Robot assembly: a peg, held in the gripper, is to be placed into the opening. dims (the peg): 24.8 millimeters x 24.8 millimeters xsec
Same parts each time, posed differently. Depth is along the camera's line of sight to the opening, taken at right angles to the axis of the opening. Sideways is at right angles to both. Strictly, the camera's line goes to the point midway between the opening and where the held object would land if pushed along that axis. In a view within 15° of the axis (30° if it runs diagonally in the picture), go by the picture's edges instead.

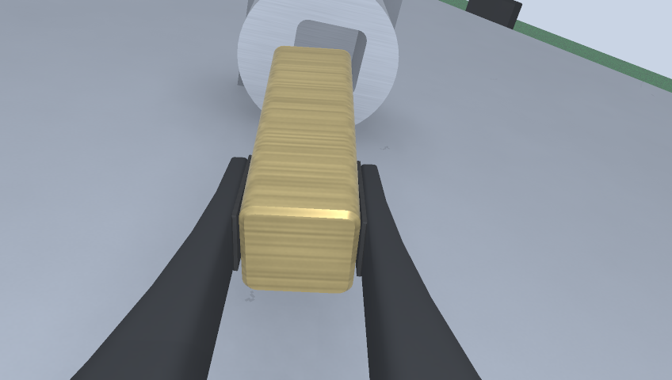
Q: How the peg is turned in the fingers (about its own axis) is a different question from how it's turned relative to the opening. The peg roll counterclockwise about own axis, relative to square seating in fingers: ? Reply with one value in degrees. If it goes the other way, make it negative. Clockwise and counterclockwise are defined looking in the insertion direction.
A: 0

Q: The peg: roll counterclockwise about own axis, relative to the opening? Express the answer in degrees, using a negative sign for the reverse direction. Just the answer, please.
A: 8

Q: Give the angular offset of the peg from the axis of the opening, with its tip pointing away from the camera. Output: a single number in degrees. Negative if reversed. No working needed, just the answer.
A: -6

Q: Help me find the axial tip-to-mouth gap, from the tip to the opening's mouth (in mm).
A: 28.0 mm

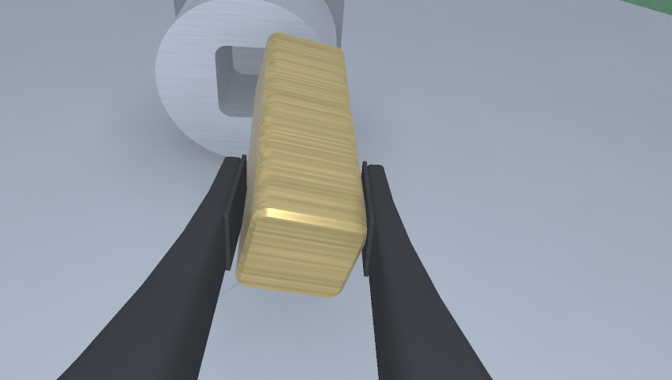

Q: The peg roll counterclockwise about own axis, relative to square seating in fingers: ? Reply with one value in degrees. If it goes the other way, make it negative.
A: -13

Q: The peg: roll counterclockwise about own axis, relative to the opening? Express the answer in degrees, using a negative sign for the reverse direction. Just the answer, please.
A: -13

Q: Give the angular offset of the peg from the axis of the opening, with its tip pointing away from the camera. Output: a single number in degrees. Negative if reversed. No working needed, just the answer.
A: -3

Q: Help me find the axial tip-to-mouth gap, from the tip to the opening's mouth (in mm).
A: 2.6 mm

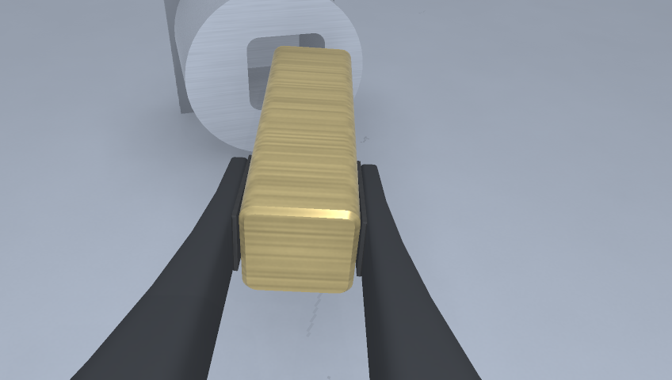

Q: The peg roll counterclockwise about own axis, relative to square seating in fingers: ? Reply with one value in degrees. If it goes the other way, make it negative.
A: 0

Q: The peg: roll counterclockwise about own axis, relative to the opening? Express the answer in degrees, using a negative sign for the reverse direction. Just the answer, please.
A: -1

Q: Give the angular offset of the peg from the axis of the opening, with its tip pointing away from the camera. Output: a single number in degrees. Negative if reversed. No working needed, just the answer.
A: 8

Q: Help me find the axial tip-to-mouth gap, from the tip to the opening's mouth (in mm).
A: 7.4 mm

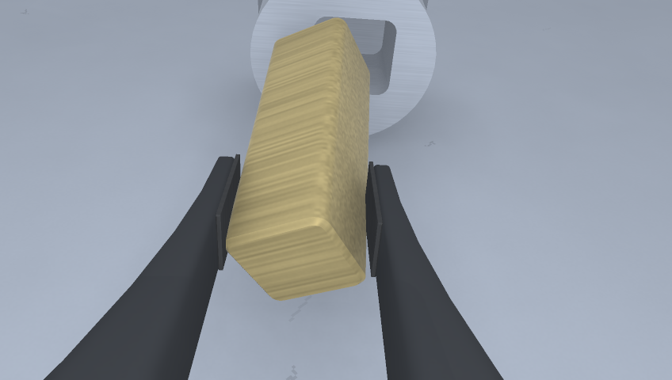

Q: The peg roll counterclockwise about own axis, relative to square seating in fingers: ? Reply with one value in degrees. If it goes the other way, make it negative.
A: 28

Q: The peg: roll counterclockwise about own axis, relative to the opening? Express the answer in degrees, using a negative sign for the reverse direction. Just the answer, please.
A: 28

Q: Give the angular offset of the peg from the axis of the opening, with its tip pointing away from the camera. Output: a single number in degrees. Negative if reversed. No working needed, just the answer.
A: -8

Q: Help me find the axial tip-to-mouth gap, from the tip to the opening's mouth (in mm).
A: 3.6 mm

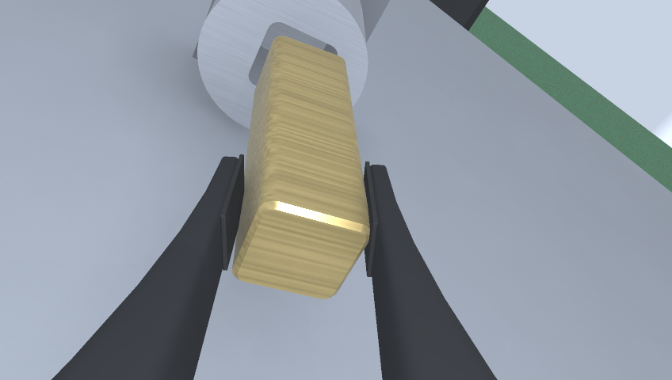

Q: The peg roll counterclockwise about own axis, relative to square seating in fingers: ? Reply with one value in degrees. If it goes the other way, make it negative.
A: -19

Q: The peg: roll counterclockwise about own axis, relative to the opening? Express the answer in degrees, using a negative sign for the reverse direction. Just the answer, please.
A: 4

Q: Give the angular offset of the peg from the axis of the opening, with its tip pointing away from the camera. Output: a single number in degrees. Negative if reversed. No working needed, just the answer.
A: -1

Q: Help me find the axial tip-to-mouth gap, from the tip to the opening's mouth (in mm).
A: 17.1 mm

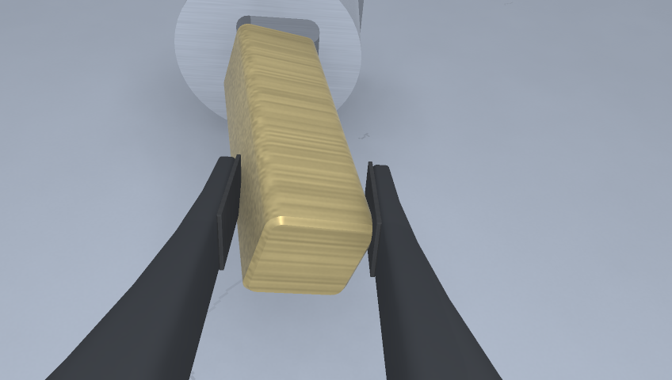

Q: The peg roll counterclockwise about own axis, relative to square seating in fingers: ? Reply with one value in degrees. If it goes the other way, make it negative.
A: -16

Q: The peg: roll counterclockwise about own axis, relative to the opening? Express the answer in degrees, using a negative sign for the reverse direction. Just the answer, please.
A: -16

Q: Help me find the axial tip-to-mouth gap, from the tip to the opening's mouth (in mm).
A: 4.8 mm

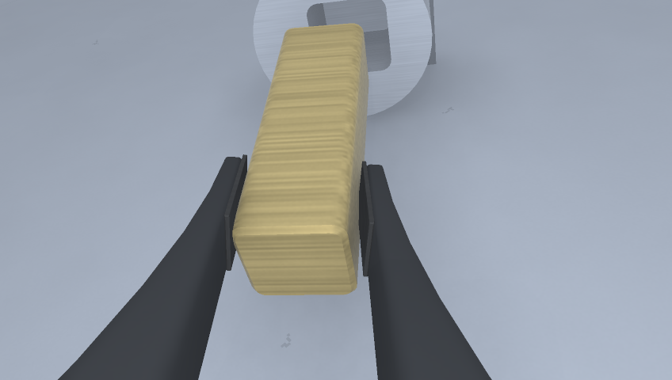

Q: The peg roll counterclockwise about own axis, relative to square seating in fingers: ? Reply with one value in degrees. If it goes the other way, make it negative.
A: 11

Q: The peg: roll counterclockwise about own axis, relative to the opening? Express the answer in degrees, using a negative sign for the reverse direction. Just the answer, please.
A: -2

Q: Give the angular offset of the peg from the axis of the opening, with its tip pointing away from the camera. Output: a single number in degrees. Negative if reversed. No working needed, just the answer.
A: -5

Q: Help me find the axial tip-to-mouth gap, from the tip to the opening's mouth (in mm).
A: 13.4 mm
